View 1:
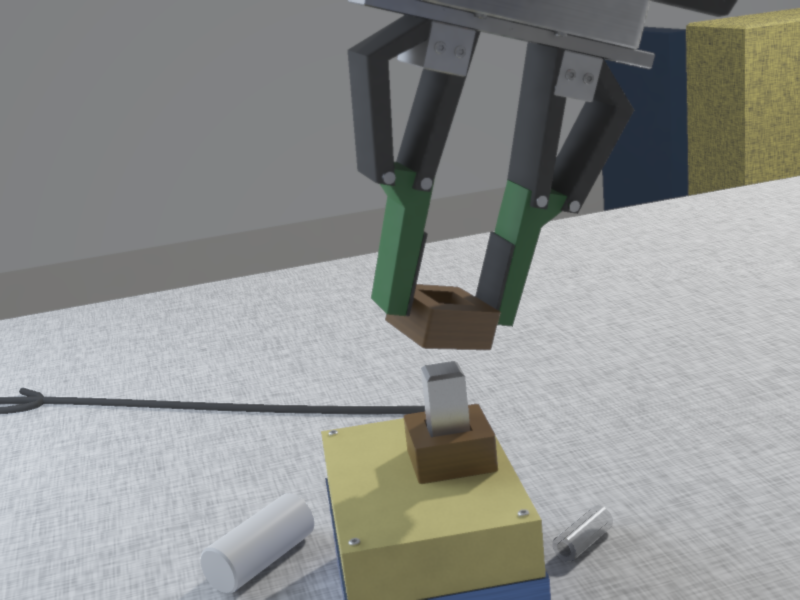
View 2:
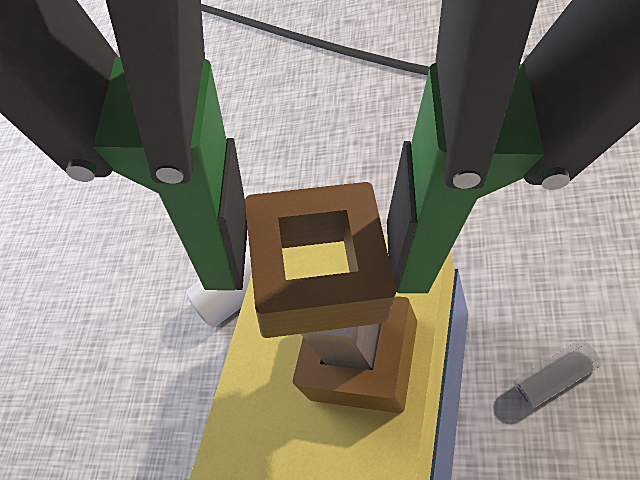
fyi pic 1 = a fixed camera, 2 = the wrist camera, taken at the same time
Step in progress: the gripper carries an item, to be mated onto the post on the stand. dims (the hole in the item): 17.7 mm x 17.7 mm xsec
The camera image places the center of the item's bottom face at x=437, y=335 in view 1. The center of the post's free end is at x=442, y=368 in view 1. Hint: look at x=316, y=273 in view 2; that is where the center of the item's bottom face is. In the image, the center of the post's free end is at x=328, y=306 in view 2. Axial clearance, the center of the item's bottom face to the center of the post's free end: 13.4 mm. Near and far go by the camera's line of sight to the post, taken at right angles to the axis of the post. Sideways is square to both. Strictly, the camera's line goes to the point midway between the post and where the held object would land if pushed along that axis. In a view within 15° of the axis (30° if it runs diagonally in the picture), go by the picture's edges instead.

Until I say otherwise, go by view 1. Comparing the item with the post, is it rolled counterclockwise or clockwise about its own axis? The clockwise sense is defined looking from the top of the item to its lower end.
Counterclockwise

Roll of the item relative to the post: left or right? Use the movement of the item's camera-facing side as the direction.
Right

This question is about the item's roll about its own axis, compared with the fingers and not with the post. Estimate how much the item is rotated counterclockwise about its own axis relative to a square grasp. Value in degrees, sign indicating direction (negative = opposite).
9

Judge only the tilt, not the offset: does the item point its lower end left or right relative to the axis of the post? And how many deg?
Left, 18°

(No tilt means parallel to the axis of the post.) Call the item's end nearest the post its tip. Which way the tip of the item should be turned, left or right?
It should be turned to the right.

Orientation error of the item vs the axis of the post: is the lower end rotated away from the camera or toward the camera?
Toward

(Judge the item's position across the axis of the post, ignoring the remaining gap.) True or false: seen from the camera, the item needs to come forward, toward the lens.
True
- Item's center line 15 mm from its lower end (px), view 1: x=445, y=300
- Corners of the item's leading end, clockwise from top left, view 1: x=383, y=319, x=450, y=322, x=492, y=350, x=423, y=349
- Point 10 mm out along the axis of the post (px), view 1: x=440, y=345
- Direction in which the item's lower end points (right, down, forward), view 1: [-0.21, 0.94, 0.26]
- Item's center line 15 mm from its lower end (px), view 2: x=317, y=246
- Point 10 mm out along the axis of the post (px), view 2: x=318, y=291
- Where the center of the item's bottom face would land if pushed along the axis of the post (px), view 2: x=330, y=295
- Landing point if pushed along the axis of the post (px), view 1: x=440, y=365

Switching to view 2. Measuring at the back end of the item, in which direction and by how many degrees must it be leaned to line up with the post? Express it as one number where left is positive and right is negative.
+14°

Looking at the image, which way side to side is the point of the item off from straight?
Left

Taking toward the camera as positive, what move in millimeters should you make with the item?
2.8 mm

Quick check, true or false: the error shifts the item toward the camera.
False
